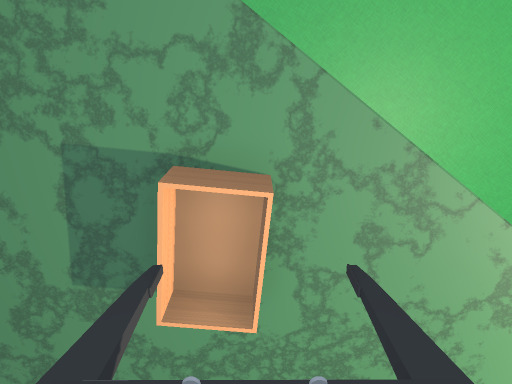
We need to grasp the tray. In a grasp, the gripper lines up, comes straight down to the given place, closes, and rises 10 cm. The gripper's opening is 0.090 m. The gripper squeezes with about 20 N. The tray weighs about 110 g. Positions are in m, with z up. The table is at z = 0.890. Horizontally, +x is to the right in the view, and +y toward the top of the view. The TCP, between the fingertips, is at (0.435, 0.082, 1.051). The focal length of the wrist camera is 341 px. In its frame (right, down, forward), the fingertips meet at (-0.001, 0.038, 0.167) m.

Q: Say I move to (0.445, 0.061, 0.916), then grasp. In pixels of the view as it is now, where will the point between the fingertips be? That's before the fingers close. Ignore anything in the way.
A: (266, 208)

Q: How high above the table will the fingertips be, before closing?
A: 0.026 m

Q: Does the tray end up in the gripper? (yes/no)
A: yes

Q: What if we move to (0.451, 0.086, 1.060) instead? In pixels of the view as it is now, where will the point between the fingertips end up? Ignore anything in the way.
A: (290, 271)

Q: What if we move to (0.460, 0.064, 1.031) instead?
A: (299, 277)
